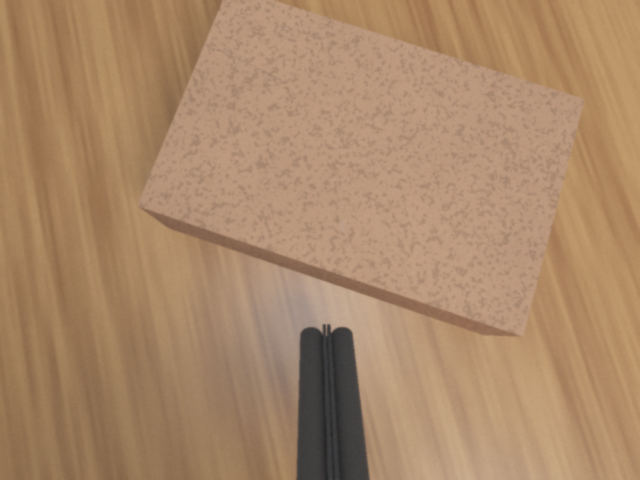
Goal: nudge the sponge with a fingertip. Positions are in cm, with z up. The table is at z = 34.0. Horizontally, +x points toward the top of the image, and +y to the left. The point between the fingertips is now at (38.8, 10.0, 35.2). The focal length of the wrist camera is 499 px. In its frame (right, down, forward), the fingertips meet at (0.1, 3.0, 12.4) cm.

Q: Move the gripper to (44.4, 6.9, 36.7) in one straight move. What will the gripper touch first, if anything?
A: The sponge

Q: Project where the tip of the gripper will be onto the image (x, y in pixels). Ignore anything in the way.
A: (460, 122)

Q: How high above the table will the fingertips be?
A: 2.7 cm

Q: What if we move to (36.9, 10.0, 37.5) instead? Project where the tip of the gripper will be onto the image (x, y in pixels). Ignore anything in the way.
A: (332, 466)

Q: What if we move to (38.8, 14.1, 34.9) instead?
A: (164, 358)
